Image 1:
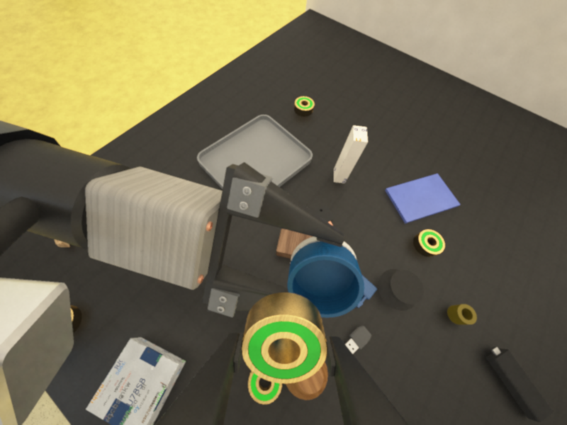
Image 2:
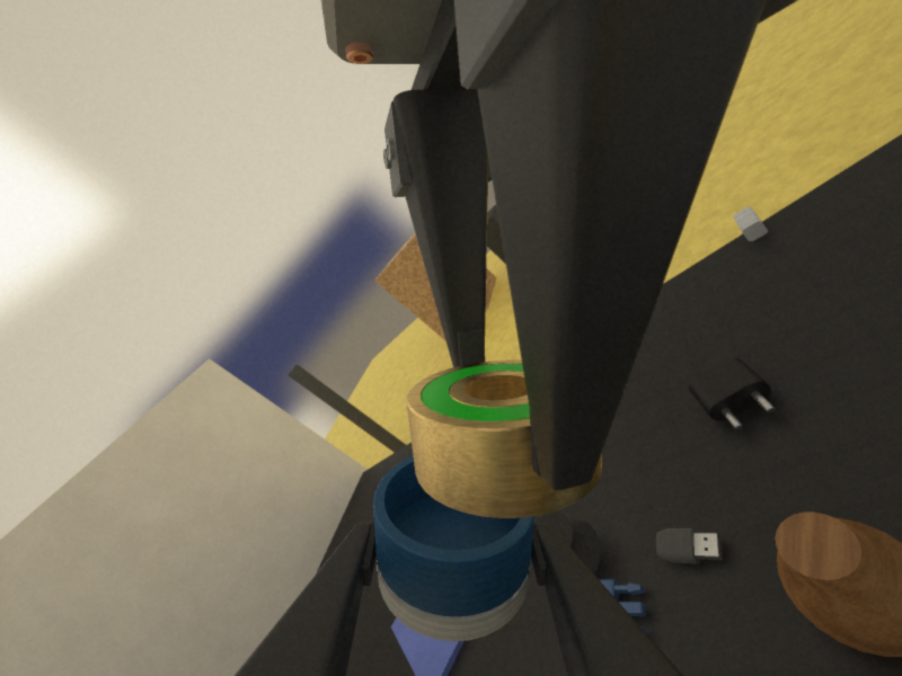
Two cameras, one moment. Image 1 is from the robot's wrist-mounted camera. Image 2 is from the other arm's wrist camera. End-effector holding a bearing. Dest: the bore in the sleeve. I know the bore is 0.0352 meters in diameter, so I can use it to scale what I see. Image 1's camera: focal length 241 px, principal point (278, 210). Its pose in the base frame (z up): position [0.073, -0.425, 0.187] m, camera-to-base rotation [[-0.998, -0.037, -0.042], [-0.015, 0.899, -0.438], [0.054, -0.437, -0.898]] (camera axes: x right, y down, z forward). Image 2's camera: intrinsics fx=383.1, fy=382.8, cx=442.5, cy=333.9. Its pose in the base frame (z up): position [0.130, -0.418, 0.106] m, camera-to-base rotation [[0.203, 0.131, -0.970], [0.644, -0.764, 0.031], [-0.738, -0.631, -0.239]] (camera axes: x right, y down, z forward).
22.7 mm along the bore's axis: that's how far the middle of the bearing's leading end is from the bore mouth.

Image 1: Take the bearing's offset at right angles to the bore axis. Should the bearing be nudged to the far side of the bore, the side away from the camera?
No

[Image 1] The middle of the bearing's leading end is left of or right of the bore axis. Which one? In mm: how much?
20 mm left

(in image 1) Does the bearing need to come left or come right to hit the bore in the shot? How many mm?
Right, 20 mm

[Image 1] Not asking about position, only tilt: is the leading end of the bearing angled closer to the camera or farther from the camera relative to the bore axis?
Farther

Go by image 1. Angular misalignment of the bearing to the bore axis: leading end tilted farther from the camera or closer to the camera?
Farther

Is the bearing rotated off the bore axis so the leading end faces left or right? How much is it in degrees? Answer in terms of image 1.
6 deg left
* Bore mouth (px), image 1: (325, 288)
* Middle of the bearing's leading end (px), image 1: (284, 325)
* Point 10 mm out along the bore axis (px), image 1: (326, 301)
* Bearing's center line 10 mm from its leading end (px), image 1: (284, 342)
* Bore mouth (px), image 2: (453, 493)
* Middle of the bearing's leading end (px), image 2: (504, 457)
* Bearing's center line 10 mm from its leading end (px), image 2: (501, 408)
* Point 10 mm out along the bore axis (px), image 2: (454, 459)
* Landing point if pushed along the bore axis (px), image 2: (499, 550)
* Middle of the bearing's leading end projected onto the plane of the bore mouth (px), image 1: (288, 292)
